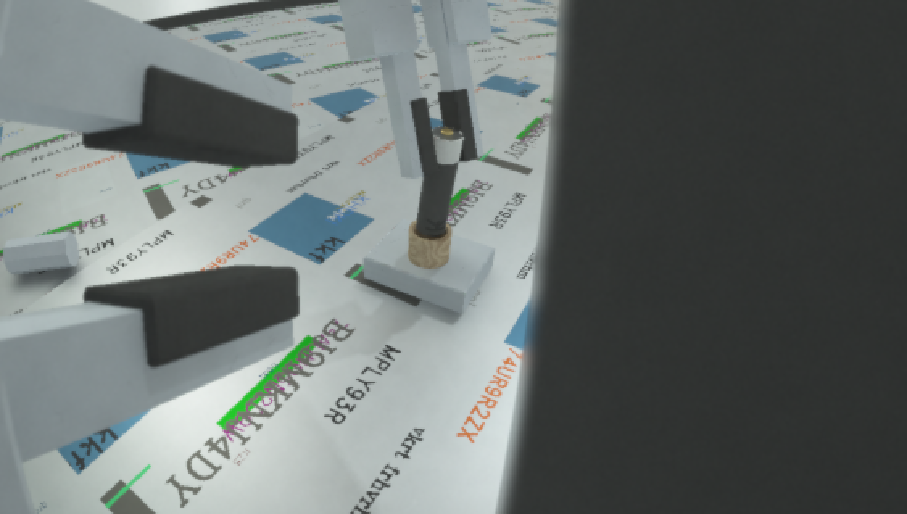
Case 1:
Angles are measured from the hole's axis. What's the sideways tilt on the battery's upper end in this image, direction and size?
Right, 4.8°
